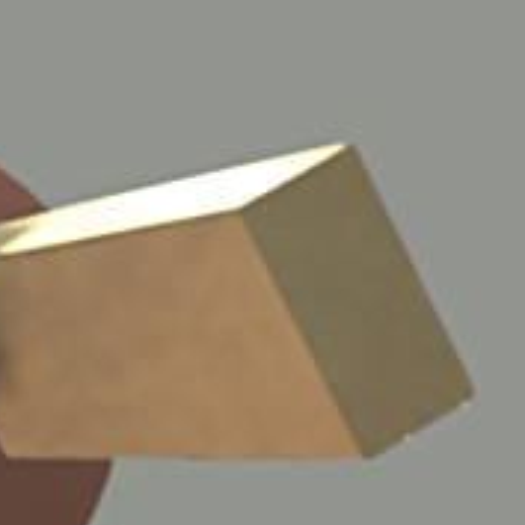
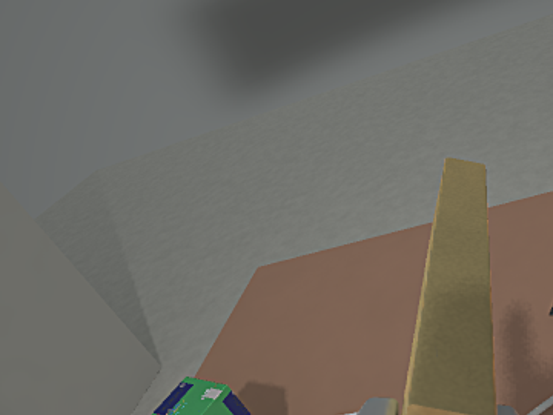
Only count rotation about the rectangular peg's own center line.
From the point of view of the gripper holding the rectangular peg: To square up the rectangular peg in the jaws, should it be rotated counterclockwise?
Yes
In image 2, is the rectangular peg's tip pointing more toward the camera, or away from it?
Away
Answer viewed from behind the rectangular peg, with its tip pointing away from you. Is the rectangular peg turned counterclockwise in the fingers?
No
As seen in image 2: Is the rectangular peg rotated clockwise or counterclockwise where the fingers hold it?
Clockwise
